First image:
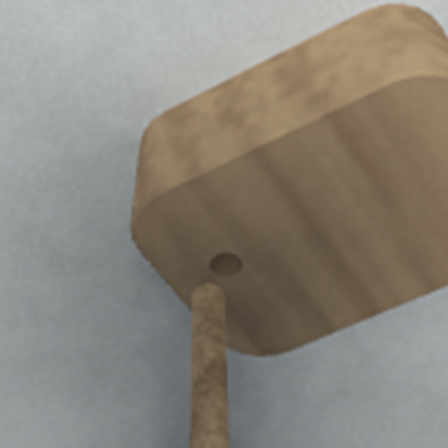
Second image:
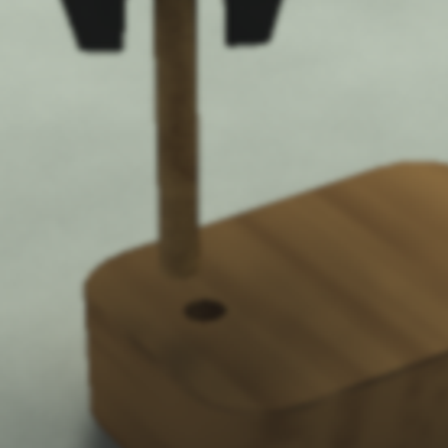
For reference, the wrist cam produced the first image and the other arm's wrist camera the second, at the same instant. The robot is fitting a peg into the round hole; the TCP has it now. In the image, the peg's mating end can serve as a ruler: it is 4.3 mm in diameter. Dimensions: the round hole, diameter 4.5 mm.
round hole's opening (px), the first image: [226, 264]
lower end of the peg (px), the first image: [208, 296]
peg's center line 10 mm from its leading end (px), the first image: [209, 373]
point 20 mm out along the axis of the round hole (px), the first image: [230, 421]
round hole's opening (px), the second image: [204, 310]
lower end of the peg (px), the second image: [179, 268]
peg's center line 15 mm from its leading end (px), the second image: [177, 138]
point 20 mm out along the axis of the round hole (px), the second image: [201, 139]
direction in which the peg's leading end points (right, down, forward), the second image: [0.08, 0.82, 0.57]
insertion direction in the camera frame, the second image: [0.08, 0.82, 0.57]
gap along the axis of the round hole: 5.0 mm
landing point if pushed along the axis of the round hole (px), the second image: [180, 309]
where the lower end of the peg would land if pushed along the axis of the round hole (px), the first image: [208, 263]
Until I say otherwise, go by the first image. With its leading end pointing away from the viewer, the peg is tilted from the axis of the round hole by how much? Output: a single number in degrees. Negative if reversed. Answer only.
0
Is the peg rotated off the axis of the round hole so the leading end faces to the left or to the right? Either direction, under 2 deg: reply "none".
none
